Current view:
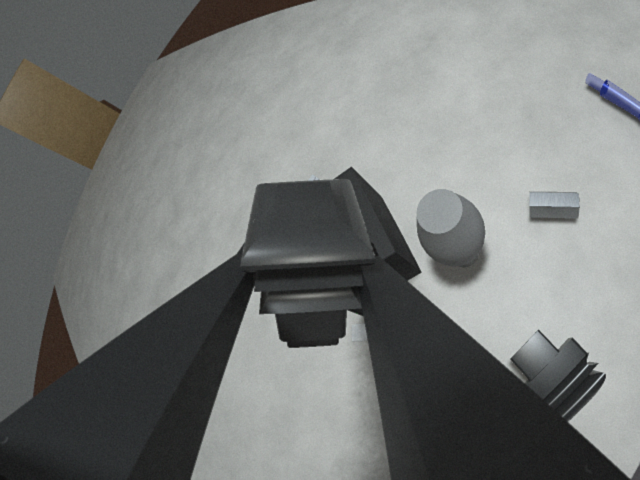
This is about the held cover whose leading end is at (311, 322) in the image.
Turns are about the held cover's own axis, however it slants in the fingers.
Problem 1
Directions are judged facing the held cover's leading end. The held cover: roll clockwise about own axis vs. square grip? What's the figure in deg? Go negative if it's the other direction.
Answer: 4
